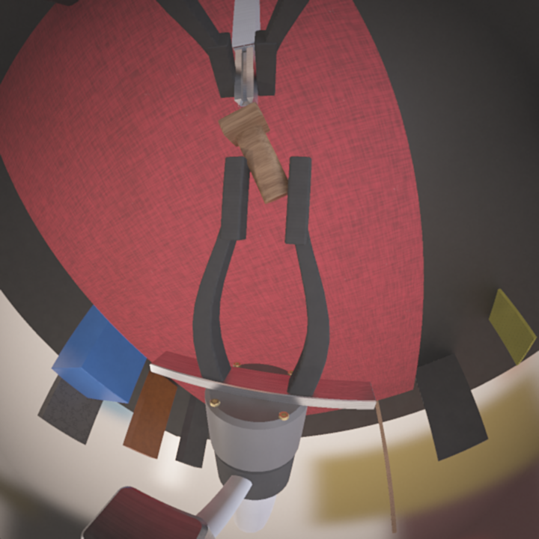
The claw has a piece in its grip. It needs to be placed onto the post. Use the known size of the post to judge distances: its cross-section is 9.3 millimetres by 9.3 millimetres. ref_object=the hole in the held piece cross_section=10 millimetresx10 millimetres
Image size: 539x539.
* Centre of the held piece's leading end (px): (242, 118)
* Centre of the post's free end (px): (246, 106)
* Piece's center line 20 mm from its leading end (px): (258, 152)
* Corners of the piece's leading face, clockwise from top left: (216, 120), (255, 100), (264, 118), (230, 134)
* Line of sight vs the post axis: 60°
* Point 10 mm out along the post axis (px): (246, 123)
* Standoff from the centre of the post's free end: 7.6 mm
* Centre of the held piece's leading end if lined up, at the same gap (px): (246, 119)
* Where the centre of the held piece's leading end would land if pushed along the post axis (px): (242, 105)
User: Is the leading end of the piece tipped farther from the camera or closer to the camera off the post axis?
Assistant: Farther
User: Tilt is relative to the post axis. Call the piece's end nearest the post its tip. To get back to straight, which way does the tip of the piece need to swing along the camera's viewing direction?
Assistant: Toward the camera
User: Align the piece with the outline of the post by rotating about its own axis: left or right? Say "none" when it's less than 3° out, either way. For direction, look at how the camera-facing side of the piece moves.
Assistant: none
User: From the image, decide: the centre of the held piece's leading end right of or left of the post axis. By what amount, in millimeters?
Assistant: 2.1 mm left
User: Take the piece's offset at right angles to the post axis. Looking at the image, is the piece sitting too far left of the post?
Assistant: Yes
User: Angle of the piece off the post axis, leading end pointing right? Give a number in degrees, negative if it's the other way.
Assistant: -21
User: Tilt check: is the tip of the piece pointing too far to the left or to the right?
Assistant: left
